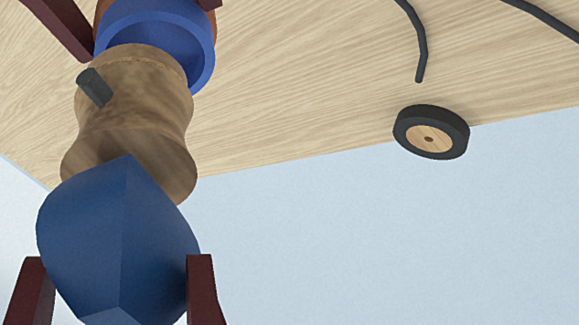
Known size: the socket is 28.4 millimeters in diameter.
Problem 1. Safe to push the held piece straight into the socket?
Not yet. Shift the held piece 5.0 mm right and 1.7 mm closer to the camera. Then slide it straight in.

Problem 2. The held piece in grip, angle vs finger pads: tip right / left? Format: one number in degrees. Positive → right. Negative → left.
+1

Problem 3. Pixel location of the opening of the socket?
(154, 62)

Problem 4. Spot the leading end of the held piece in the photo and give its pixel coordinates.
(135, 82)

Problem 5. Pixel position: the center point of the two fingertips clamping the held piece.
(120, 264)

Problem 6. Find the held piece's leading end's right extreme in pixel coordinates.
(184, 84)

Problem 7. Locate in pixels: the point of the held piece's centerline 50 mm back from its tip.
(124, 243)

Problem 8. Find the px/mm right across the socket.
3.6

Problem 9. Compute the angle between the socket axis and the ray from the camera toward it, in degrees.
39°

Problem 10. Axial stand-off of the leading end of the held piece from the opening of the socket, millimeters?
7.2 mm

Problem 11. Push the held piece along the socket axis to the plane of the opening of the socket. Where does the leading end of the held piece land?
(136, 66)
